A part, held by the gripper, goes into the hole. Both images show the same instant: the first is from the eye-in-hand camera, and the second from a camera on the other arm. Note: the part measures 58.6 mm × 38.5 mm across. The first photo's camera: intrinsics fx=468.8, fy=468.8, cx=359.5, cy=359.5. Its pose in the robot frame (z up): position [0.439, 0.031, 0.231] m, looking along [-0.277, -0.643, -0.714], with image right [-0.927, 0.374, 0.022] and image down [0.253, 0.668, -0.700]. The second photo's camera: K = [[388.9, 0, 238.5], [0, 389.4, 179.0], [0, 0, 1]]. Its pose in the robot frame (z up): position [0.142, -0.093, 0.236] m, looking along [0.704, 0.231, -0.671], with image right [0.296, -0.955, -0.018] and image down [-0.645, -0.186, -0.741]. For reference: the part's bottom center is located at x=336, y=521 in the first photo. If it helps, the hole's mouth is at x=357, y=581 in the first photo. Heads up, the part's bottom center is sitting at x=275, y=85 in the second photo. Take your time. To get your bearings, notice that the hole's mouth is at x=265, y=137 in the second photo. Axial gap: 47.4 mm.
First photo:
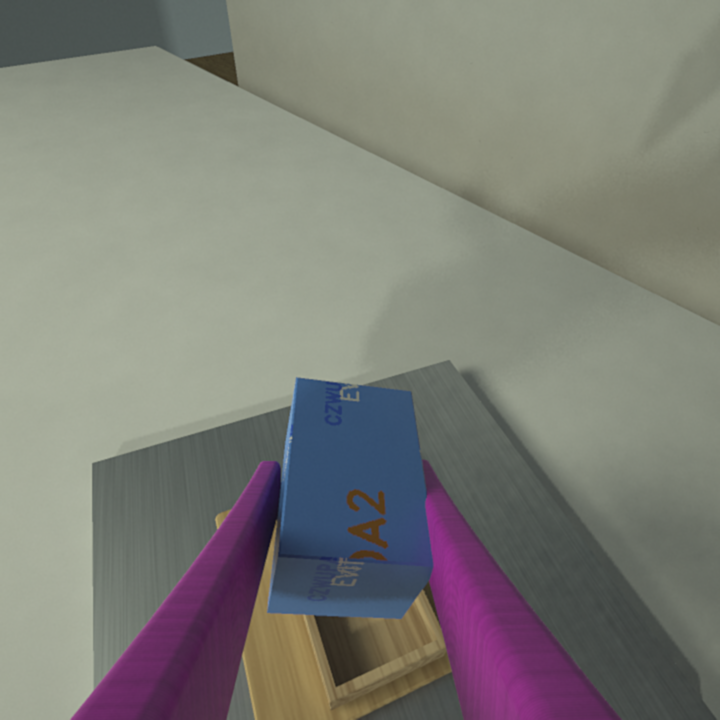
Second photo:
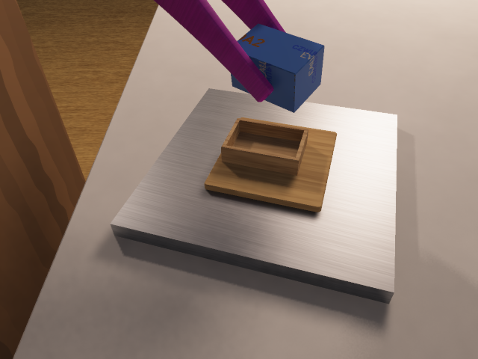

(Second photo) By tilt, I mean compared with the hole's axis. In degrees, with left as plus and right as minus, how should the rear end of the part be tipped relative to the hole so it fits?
-3.0°

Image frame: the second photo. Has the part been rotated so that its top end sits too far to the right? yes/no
no

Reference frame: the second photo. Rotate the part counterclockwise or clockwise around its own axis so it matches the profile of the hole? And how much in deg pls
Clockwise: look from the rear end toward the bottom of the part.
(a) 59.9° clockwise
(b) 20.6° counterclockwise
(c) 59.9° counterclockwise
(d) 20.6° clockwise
b

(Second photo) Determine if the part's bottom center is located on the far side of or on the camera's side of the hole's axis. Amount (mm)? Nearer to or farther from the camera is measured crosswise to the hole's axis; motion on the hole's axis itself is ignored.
Far side, 5.0 mm

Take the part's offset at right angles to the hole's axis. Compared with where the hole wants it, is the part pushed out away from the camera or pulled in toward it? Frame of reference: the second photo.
Pushed out

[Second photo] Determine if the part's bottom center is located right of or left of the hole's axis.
Right

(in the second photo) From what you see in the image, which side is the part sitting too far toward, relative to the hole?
The right

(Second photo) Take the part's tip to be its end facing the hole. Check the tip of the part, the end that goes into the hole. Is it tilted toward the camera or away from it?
Away from it
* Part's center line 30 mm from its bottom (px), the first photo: x=353, y=468
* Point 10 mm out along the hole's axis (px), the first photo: x=357, y=571
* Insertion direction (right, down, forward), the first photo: [-0.02, 0.70, 0.71]
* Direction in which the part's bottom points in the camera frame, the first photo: [-0.20, 0.73, 0.66]
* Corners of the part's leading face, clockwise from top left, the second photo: x=233, y=86, x=260, y=62, x=319, y=84, x=293, y=112
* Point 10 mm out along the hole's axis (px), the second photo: x=266, y=128
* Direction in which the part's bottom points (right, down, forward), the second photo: [0.09, 0.61, 0.79]
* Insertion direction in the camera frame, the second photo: [0.02, 0.74, 0.67]
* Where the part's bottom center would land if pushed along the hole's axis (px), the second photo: x=273, y=134
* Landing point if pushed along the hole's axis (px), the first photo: x=337, y=574

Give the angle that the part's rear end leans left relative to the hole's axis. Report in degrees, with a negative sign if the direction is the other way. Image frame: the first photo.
-10.4
